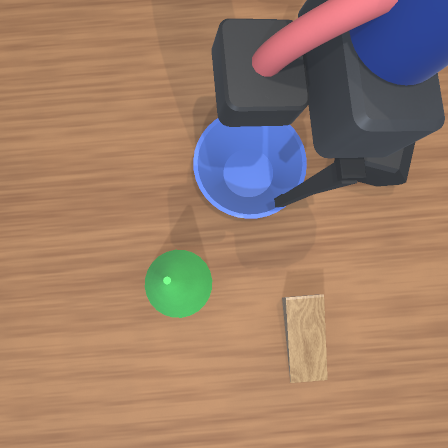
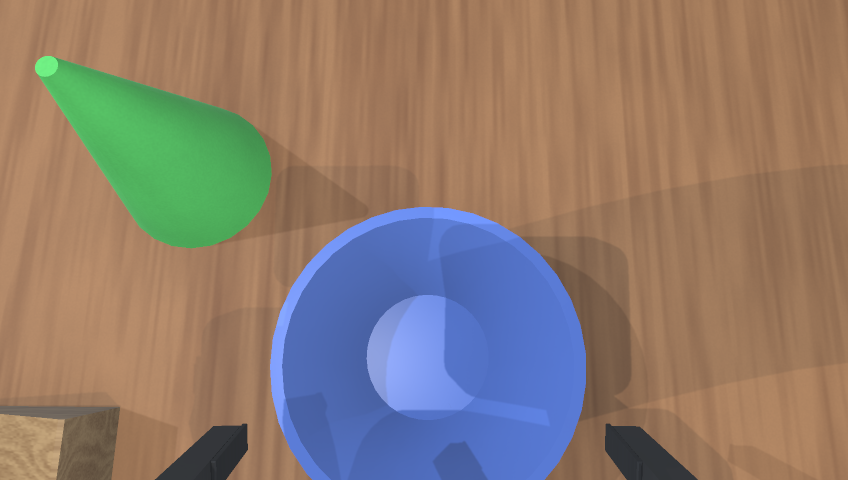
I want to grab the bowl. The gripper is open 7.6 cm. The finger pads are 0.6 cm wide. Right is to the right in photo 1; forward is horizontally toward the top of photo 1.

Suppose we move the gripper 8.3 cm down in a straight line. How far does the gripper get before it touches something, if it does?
About 3.7 cm
